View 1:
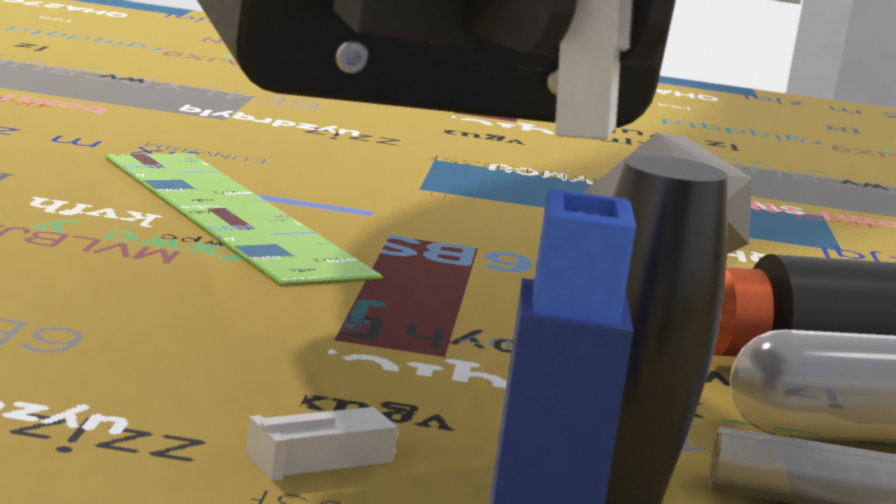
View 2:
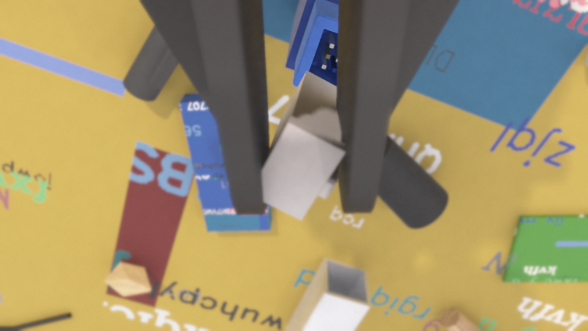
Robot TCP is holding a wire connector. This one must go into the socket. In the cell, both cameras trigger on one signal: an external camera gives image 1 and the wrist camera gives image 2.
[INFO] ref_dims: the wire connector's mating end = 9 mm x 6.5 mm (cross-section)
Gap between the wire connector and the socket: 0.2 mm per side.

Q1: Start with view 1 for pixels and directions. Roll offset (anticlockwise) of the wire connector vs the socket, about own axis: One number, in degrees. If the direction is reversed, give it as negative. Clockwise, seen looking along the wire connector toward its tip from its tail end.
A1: -9
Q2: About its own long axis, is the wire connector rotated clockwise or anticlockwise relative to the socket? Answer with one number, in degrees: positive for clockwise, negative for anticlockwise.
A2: 9
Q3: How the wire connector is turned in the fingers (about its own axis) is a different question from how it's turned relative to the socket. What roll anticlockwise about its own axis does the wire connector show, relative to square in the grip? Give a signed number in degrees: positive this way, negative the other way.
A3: -28
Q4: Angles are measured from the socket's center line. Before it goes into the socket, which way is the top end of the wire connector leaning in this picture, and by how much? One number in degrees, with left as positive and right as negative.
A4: 5°
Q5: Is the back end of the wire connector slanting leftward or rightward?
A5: It slants leftward.
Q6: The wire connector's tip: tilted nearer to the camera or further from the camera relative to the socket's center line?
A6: Nearer
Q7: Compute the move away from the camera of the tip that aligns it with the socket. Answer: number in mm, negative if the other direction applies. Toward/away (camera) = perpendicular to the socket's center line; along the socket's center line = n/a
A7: 5
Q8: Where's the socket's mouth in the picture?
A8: [590, 205]
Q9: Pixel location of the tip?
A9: [585, 133]
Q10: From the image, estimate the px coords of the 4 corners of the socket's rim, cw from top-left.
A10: [563, 193], [615, 200], [619, 218], [564, 210]
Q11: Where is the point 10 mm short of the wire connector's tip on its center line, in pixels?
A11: [590, 52]
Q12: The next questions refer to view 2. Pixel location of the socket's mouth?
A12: [333, 61]
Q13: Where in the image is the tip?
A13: [311, 103]
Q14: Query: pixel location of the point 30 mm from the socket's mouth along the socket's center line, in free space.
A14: [341, 142]
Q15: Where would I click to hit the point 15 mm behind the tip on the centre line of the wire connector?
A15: [302, 142]
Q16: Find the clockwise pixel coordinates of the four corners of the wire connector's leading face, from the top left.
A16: [306, 69], [343, 89], [316, 135], [281, 117]
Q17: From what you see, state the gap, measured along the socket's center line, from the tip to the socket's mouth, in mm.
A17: 10
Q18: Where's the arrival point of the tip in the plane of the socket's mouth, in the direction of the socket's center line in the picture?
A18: [312, 81]
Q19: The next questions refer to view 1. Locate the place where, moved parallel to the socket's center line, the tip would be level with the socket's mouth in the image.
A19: [573, 211]
